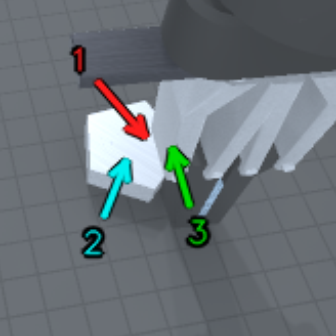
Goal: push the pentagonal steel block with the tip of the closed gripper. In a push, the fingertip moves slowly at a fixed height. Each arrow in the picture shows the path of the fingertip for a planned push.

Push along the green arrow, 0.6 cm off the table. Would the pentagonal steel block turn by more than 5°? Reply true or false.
true
